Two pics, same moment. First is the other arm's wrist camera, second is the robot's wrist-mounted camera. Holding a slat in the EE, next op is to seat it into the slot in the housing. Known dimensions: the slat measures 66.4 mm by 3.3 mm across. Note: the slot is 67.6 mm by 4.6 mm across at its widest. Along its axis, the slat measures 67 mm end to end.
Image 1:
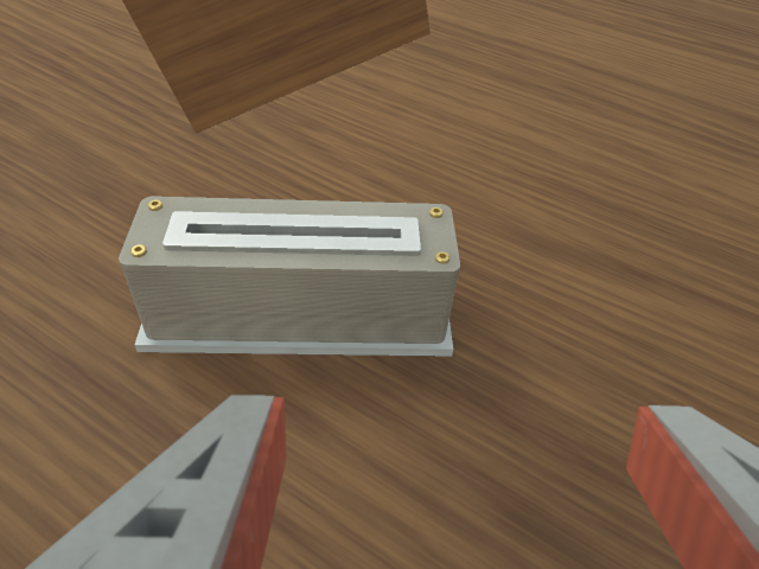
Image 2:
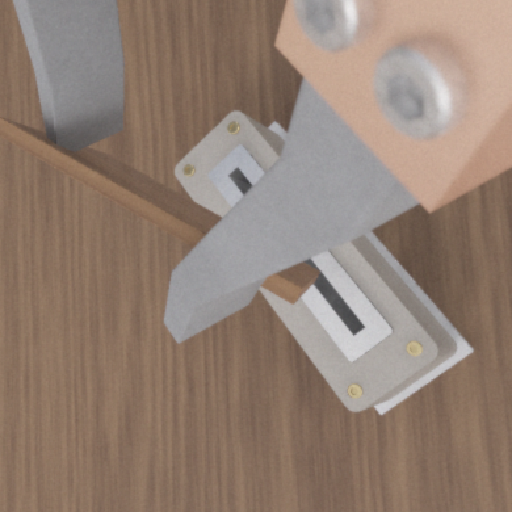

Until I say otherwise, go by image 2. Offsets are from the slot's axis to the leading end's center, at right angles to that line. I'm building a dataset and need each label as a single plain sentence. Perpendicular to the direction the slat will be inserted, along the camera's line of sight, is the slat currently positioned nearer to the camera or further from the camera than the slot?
It is positioned further from the camera.

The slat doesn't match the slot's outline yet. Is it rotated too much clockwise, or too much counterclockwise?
It's rotated too much counterclockwise.

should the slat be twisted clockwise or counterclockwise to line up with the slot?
clockwise

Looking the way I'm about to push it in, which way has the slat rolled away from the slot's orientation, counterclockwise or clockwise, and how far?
Counterclockwise, 21°.

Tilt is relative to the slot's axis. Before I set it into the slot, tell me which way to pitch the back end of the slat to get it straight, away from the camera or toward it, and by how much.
Away from the camera by 16°

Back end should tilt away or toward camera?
away

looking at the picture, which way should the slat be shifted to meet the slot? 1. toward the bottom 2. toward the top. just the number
1

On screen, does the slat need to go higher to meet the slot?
No

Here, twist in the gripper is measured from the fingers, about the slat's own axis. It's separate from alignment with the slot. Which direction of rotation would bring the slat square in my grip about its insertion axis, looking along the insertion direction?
Clockwise

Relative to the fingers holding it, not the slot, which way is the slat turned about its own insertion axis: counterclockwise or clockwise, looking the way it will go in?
Counterclockwise

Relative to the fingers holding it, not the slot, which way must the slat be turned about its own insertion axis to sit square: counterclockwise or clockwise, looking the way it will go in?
Clockwise
